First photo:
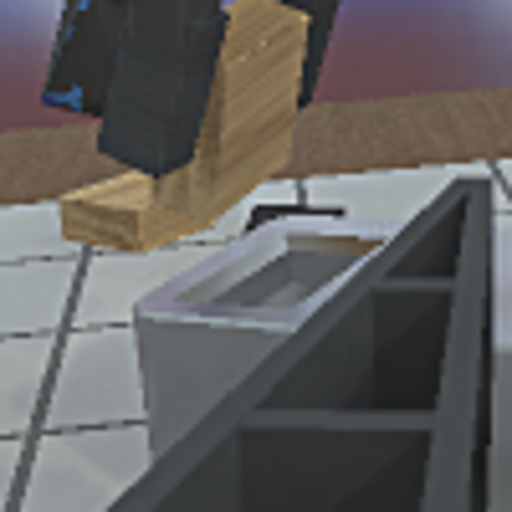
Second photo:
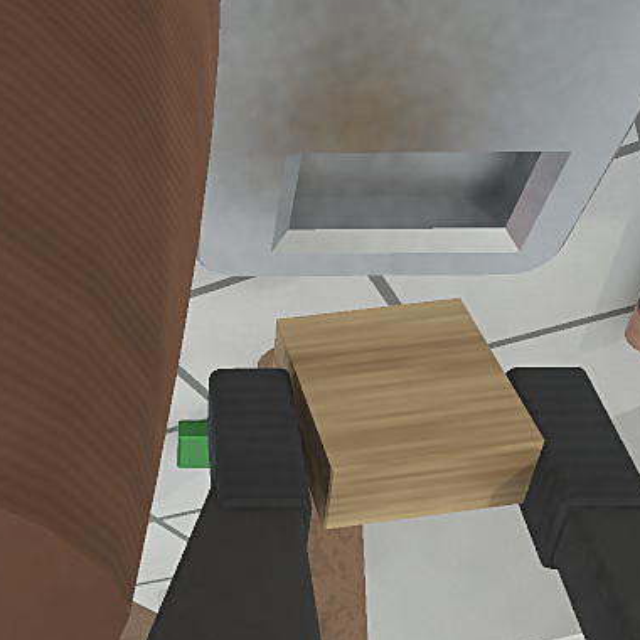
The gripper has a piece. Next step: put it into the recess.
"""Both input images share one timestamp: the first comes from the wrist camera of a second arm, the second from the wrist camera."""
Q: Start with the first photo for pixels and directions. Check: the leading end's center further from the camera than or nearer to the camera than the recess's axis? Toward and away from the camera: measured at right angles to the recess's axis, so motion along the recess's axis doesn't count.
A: further

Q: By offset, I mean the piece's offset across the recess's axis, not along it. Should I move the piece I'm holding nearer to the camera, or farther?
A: I should move it nearer.

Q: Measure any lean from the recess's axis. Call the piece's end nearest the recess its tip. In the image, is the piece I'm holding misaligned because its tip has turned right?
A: No

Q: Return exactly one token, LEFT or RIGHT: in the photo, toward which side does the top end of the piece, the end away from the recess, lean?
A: RIGHT

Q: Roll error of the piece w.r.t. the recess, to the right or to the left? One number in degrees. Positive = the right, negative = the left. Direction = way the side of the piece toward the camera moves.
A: 0

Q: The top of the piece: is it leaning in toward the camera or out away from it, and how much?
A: In toward the camera, 17 degrees

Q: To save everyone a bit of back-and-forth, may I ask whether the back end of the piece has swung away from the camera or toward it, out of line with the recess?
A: Toward

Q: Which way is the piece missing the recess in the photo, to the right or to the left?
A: It's missing it to the left.

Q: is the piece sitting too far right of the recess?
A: no

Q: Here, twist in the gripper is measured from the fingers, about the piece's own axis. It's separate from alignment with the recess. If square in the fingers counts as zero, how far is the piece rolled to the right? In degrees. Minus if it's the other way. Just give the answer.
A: 1
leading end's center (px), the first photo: [221, 182]
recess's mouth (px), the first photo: [286, 268]
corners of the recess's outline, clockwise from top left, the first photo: [193, 295], [287, 236], [371, 242], [284, 303]
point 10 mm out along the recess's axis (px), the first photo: [278, 196]
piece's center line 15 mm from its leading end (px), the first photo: [233, 86]
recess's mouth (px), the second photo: [410, 206]
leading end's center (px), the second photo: [363, 338]
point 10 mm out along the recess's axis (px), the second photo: [421, 280]
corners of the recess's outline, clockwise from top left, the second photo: [303, 166], [545, 164], [507, 241], [289, 243]
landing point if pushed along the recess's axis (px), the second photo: [355, 266]
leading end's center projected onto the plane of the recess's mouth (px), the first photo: [229, 252]

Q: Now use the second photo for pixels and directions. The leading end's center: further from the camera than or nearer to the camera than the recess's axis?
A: further

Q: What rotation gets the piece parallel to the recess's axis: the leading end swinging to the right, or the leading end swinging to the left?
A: right
